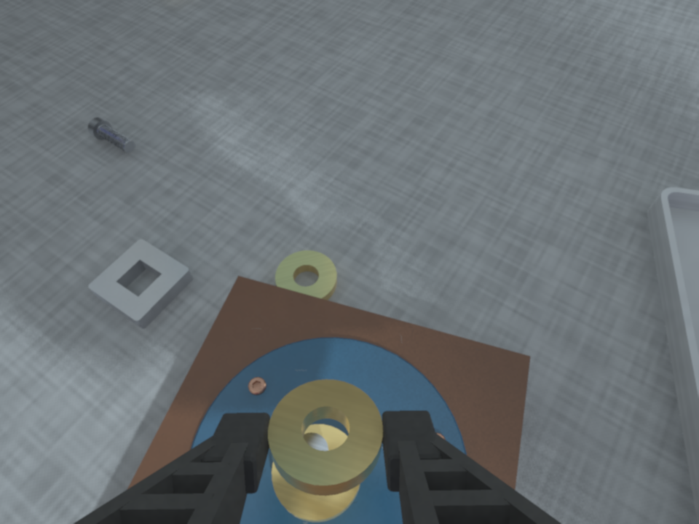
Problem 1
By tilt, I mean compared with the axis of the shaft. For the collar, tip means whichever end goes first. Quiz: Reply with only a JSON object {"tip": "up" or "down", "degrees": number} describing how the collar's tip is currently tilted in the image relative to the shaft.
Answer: {"tip": "down", "degrees": 15}

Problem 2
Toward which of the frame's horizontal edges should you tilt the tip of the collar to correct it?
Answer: Toward the top edge

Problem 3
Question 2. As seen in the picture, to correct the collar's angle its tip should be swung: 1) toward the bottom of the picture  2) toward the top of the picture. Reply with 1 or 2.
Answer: 2

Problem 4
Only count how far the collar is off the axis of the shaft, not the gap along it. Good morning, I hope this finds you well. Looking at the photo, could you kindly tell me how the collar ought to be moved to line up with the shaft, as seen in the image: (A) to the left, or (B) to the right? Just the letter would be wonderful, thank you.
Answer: A
